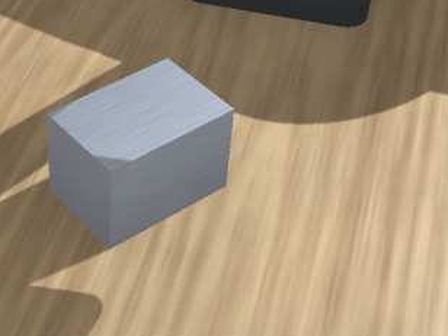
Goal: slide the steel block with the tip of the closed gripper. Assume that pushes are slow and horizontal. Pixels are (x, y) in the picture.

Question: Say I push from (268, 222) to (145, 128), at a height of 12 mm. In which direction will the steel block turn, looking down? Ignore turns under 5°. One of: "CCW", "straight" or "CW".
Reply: CCW
